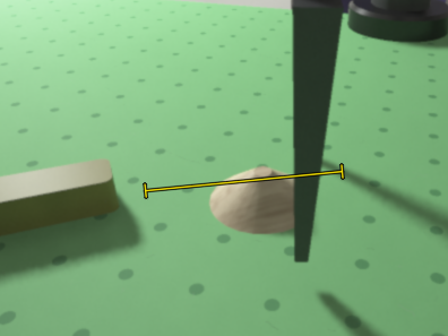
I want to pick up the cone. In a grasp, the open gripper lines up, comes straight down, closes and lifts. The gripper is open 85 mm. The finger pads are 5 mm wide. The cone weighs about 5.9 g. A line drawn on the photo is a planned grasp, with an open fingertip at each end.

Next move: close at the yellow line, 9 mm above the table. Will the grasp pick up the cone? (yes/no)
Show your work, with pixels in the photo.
Open fingertips: (145, 190) and (342, 171)
Way in: clear.
The fingers overlap it by 6 mm from their tips.
They meet a corner or a slope.
That's too steep for friction to hold.
Answer: no
